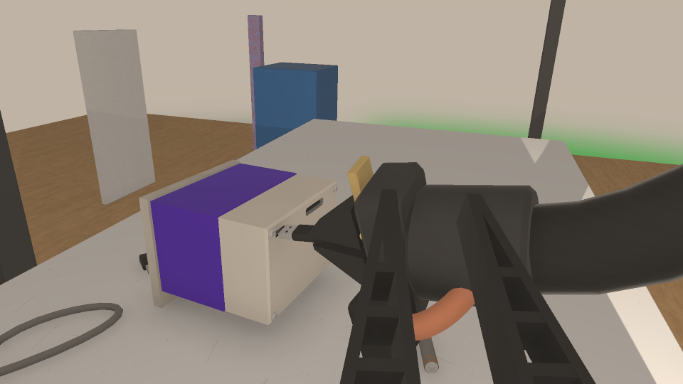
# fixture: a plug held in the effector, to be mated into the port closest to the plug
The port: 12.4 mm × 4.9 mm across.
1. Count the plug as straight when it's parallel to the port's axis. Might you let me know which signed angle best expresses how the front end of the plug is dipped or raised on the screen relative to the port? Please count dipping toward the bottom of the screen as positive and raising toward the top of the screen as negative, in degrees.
+8°
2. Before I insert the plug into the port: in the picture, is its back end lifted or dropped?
Lifted
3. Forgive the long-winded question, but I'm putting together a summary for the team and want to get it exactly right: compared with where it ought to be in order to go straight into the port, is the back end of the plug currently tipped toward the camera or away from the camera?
Toward
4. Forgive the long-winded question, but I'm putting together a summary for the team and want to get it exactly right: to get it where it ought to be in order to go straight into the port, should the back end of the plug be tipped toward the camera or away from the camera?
Away
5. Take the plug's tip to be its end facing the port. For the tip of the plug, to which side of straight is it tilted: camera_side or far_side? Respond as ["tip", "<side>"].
["tip", "far_side"]
